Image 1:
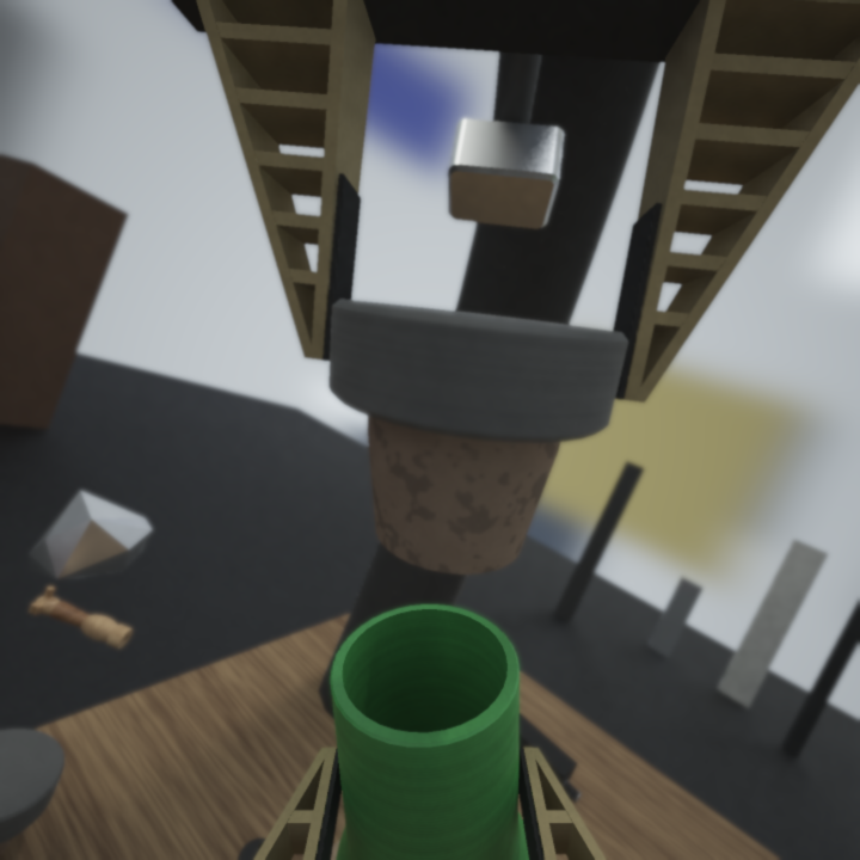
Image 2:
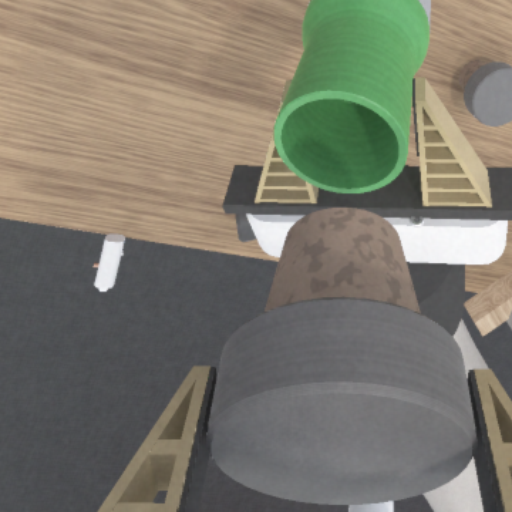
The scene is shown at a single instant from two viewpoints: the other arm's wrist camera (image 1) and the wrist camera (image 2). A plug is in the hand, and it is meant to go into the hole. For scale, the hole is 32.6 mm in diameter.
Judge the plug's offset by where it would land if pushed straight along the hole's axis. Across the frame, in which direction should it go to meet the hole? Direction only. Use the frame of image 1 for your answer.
left
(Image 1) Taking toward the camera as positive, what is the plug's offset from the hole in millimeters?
2 mm
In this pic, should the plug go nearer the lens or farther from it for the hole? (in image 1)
Farther
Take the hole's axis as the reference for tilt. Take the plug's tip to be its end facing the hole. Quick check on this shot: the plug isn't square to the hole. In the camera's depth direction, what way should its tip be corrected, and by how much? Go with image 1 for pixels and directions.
Toward the camera, 3°
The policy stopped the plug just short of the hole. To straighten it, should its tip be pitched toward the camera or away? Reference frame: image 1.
Its tip should be pitched toward the camera.
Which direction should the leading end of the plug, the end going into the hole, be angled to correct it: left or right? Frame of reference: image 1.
right
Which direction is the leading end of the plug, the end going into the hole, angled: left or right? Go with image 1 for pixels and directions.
left
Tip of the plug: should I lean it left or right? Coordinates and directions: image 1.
Right.
